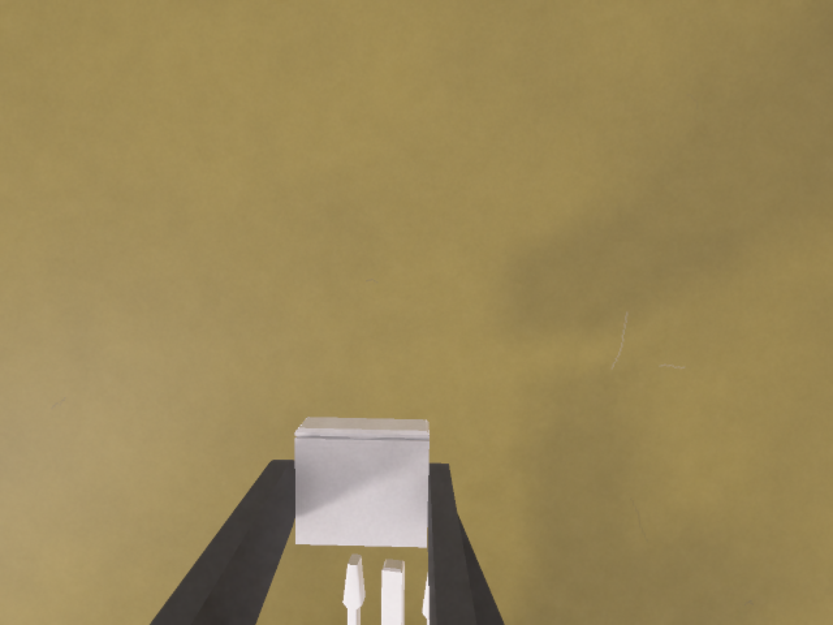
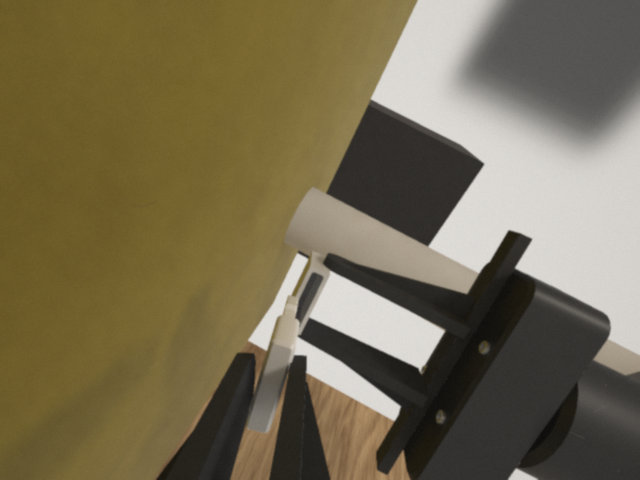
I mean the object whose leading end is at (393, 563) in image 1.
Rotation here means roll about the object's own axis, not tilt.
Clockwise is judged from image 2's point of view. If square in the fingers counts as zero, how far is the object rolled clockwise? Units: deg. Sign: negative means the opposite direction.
+15
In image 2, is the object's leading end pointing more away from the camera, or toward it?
Away
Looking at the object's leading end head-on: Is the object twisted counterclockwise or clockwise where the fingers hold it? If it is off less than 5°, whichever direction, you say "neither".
Counterclockwise
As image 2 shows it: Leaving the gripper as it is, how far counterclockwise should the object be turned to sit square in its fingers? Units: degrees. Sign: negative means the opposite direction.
+15
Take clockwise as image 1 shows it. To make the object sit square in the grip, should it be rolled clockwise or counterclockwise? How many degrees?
15° clockwise
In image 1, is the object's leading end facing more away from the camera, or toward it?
Toward
